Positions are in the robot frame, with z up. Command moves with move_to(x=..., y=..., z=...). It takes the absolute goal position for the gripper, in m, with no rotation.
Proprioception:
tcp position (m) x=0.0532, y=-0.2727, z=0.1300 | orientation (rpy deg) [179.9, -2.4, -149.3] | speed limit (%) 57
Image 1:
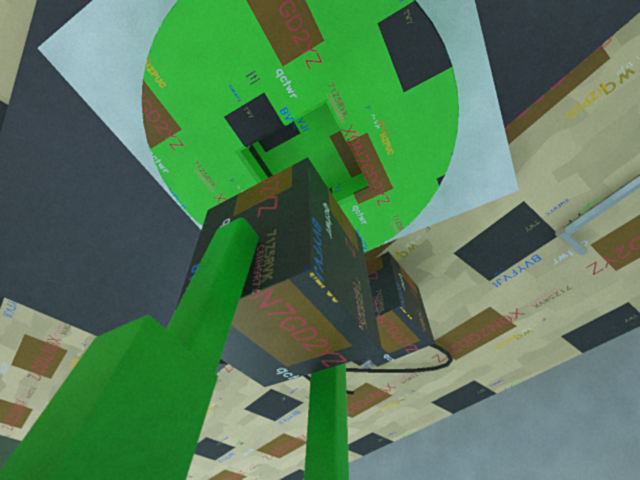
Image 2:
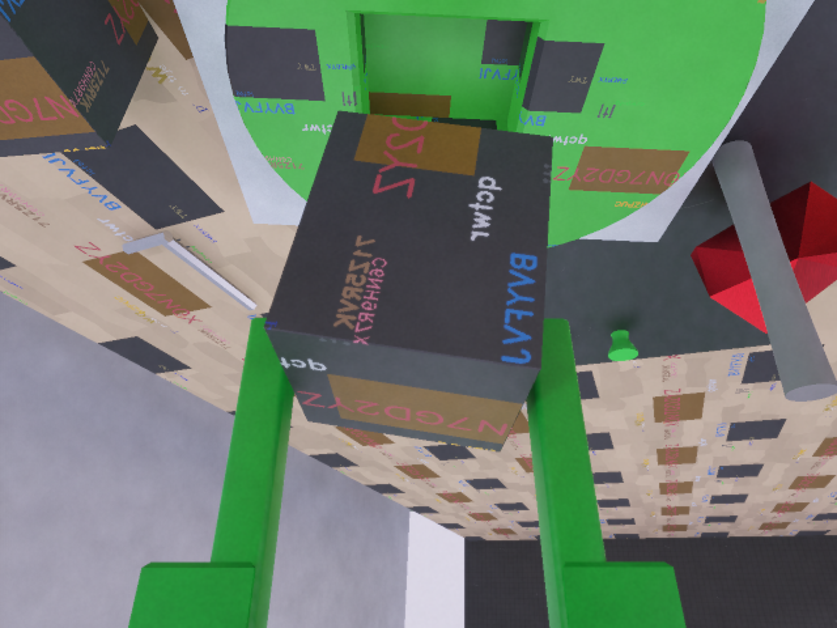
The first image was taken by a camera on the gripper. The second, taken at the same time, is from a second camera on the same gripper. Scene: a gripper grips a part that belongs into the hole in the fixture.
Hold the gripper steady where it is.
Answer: move_to(x=0.0532, y=-0.2727, z=0.1300)
